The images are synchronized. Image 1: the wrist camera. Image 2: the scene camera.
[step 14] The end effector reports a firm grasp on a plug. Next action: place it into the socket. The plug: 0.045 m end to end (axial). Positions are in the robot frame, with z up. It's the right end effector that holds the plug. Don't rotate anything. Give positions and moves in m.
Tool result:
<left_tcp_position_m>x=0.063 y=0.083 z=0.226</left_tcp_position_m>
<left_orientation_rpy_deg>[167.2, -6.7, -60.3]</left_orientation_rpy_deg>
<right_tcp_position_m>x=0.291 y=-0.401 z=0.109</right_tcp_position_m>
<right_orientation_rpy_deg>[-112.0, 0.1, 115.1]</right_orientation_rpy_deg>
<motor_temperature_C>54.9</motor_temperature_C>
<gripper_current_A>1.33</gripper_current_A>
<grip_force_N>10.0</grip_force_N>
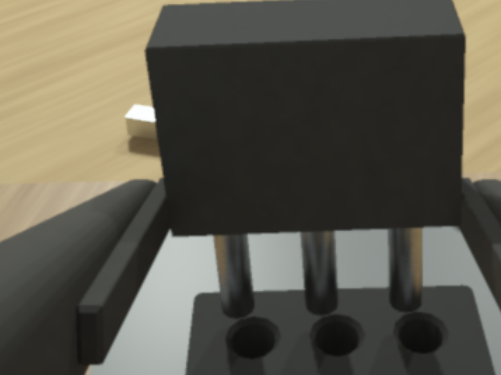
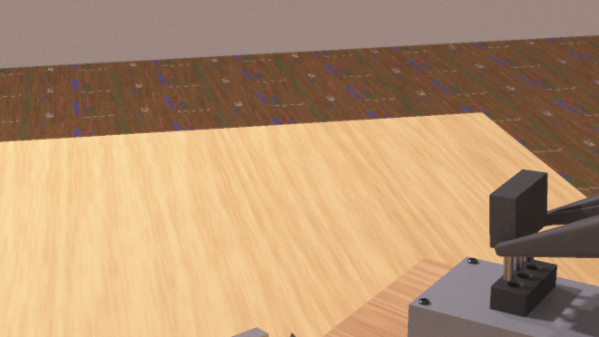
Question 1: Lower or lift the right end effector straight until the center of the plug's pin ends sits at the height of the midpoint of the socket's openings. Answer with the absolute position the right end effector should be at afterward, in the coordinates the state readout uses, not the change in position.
x=0.291 y=-0.401 z=0.105

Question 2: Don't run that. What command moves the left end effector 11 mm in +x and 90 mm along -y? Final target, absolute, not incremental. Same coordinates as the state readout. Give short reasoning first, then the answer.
Now at x=0.063 y=0.083 z=0.226
Move by x=0.011 y=-0.090 z=0.000
x: 0.063 + 0.011 = 0.074
y: 0.083 - 0.090 = -0.007
z: 0.226 + 0.000 = 0.226
Answer: x=0.074 y=-0.007 z=0.226
